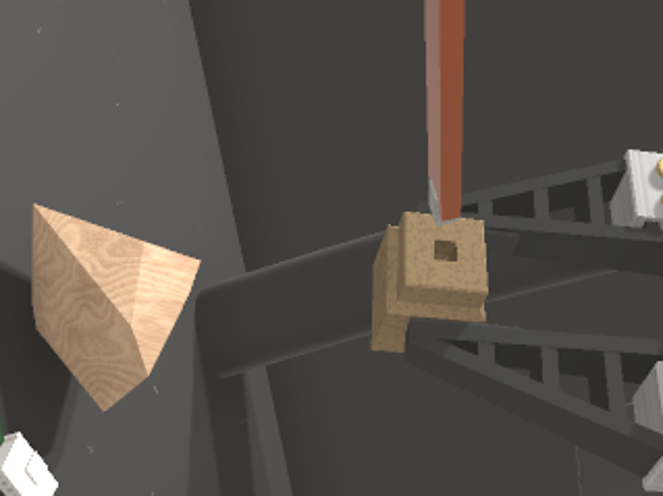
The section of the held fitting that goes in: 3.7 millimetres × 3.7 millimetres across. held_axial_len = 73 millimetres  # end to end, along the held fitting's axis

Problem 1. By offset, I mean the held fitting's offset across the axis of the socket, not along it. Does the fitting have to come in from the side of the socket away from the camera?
No

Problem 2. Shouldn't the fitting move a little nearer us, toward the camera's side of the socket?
No

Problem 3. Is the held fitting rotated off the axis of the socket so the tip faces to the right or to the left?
right

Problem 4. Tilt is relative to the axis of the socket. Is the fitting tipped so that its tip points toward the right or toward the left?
Its tip points toward the right.

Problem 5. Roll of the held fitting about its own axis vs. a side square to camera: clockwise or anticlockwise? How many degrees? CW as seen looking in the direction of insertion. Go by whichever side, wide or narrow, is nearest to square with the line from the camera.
Hard to tell from this view: somewhere between 2 deg anticlockwise and 31 deg anticlockwise. I'd look again from closer, or from another side.

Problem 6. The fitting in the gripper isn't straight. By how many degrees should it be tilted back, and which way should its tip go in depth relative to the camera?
6°, tip toward the camera

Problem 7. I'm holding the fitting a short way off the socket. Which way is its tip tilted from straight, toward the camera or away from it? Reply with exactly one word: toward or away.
away

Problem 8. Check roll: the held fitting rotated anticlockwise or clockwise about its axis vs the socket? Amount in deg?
Hard to tell from this view: somewhere between 9 deg clockwise and 19 deg anticlockwise. I'd look again from closer, or from another side.

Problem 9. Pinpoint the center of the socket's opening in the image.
(445, 250)

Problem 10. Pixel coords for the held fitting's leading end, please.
(444, 217)

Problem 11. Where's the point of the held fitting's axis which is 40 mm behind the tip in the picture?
(443, 32)

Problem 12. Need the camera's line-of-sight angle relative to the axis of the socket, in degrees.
35 deg

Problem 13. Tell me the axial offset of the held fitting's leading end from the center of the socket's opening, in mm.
30.2 mm

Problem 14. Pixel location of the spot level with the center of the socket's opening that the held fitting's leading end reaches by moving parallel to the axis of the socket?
(400, 315)

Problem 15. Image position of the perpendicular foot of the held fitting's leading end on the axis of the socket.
(491, 151)

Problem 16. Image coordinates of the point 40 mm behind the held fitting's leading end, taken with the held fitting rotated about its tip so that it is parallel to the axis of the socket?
(525, 35)
